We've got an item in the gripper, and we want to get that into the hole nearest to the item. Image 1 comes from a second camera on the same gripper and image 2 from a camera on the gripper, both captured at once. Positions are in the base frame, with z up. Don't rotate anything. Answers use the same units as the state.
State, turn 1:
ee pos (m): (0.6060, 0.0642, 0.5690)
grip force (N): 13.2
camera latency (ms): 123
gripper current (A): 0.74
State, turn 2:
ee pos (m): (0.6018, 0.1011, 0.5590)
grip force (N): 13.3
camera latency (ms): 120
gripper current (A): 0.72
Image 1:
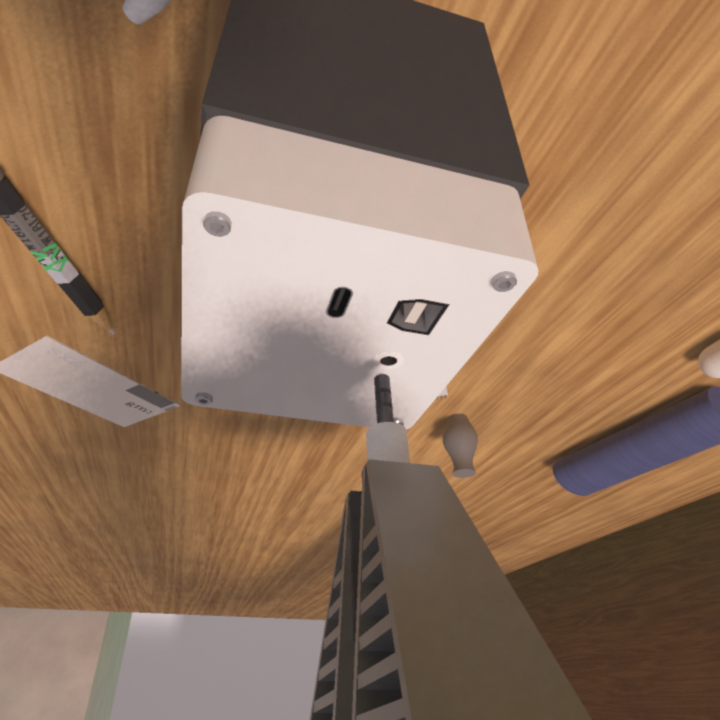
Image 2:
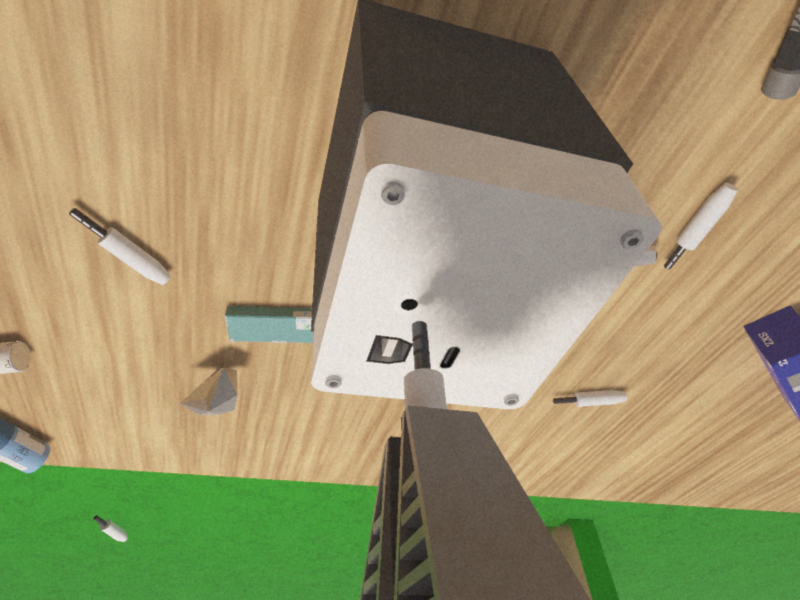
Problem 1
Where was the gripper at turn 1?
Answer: (0.6060, 0.0642, 0.5690)
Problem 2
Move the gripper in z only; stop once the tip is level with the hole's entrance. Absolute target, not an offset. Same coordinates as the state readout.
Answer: (0.6018, 0.1011, 0.5541)
